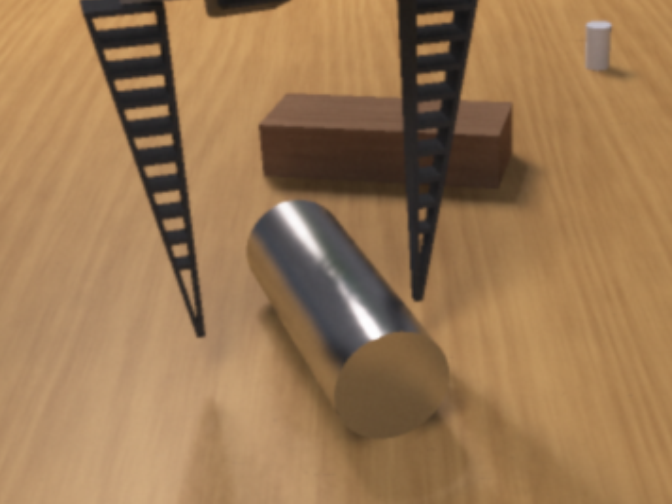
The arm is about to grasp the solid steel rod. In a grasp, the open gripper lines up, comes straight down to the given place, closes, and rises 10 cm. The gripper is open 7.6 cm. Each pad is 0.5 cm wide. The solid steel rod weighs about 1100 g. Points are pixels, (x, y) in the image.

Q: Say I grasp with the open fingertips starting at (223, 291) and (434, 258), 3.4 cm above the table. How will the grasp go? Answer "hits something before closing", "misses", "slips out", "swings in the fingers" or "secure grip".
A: slips out
